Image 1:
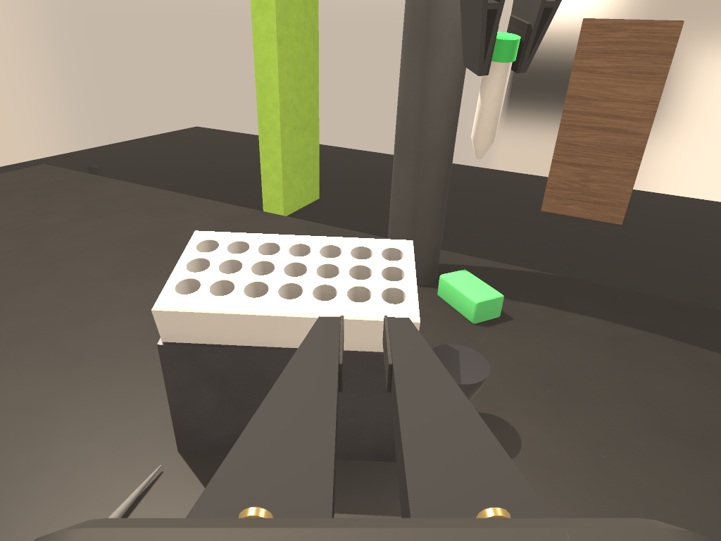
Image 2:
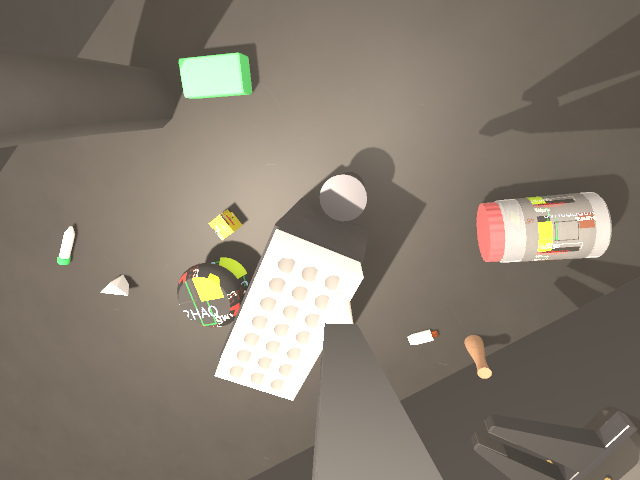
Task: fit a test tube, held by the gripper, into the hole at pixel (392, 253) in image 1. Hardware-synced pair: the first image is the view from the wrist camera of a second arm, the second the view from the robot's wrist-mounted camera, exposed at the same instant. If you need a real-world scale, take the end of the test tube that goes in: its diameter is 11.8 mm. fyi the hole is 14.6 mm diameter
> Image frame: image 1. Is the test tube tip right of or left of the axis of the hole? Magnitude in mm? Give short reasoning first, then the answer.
Tip at [478, 158], hole at [392, 253]
Gap along the axis ≈ 79.9 mm
Pushed straight in, it lands at [454, 278]
Its miss has a component of 64.9 px right
Scale that way ≈ 1.59 px/mm
Offset = 64.9 / 1.59 = 40.8 mm
Final answer: right, 40.8 mm
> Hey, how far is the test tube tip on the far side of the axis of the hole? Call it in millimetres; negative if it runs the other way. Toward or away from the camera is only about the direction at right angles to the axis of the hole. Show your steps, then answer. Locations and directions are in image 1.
Image 1: tip at [478, 158], hole at [392, 253]
Image 2: tip at [338, 293], hole at [286, 265]
Let g be the gap along the axis, d the offset away from image 1's camera, and s the offset to the right in image 1
s ≈ 40.9 mm
In image 1 it looks 52.4 mm out along the axis: 0.8 g + 0.59 d - 0.05 s = 52.4
In image 2 it looks 31.0 mm across the axis (right is positive): -0.92 d + 0.39 s = 31.0
Solving: g = 80.1 mm, d = -16.4 mm
Final answer: -16.4
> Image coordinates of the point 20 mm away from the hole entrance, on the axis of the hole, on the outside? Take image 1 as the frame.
[394, 228]
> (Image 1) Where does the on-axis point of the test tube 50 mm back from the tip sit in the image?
[500, 53]
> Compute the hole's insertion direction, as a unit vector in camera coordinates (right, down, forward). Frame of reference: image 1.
[-0.03, 0.78, 0.63]
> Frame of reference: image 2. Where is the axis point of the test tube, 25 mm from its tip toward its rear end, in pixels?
[341, 321]
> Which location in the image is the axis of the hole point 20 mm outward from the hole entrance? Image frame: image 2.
[284, 278]
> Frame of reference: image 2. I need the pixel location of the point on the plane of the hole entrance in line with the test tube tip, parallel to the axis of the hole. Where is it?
[332, 235]
